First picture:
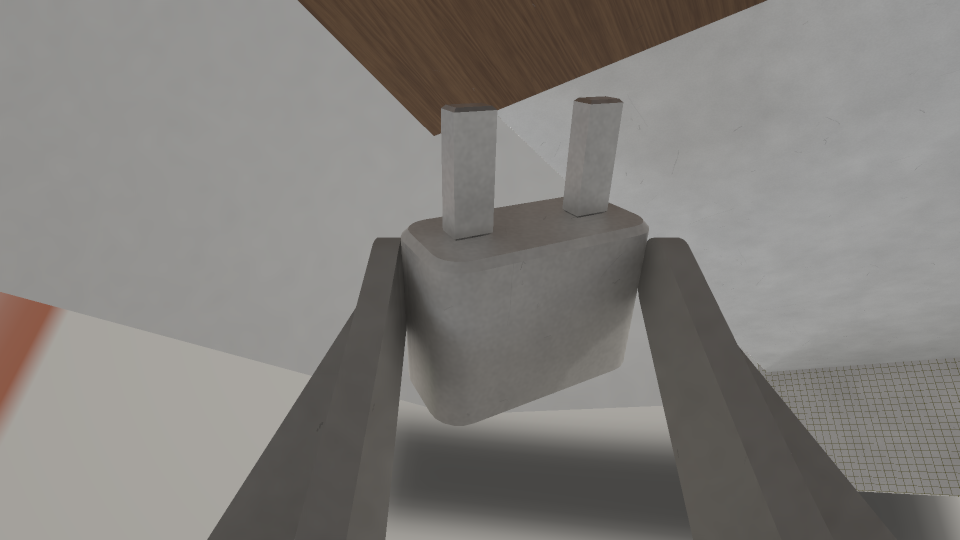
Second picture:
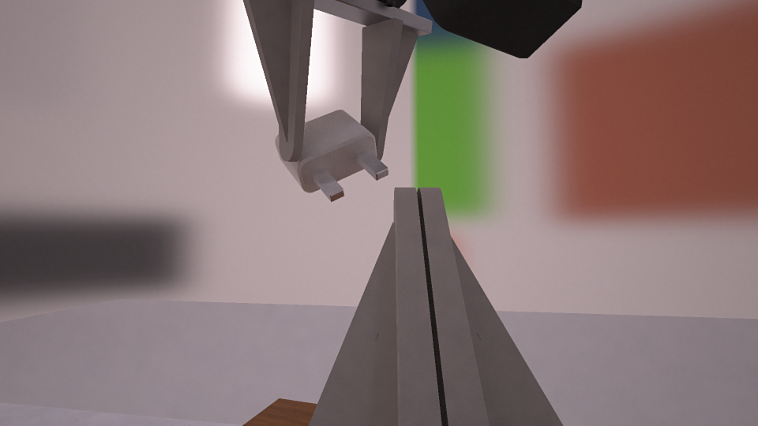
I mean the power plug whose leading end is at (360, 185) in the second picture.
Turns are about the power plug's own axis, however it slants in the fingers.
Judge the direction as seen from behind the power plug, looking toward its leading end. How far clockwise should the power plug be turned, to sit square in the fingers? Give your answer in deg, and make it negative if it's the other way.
-28
